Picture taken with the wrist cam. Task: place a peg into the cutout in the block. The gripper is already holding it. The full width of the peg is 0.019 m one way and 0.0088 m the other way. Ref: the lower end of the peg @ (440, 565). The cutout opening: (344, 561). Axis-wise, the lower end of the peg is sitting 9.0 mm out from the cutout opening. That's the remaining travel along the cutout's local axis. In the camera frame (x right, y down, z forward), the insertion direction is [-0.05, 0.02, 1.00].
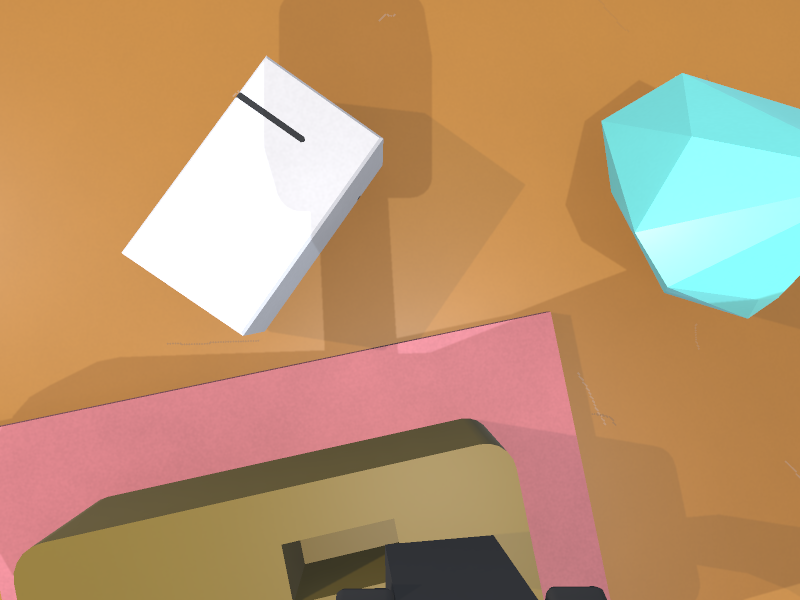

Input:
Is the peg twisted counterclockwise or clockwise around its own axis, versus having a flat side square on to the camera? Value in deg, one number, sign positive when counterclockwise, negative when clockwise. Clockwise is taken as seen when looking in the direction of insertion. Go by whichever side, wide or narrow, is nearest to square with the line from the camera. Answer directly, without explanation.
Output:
-21.1
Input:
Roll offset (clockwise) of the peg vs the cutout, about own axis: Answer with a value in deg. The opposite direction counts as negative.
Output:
10.9
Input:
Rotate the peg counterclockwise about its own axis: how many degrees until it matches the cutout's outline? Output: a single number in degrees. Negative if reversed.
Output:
10.9
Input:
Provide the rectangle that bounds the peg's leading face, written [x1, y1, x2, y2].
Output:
[385, 535, 494, 597]
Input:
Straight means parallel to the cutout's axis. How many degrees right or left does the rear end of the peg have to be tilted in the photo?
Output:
5.0° left.
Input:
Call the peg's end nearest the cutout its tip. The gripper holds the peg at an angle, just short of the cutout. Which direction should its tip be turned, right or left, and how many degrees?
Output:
Right, 5.0 degrees
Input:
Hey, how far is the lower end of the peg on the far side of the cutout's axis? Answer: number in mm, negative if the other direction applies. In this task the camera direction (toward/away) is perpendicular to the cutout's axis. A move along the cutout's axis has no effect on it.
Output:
-3.1
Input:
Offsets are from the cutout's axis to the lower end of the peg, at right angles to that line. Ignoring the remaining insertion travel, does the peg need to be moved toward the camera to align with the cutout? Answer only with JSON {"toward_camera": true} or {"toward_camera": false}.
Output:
{"toward_camera": false}
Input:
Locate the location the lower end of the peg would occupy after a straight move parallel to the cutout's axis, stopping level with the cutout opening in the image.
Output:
(433, 538)
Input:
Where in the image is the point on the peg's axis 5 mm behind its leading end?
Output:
(447, 583)
